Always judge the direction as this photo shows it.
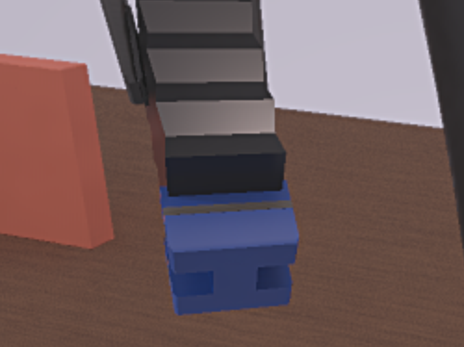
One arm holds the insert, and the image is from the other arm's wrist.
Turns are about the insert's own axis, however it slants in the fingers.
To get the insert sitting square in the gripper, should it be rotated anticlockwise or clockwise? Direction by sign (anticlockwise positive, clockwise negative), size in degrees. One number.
7
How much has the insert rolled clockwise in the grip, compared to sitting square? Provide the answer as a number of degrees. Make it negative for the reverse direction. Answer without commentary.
7
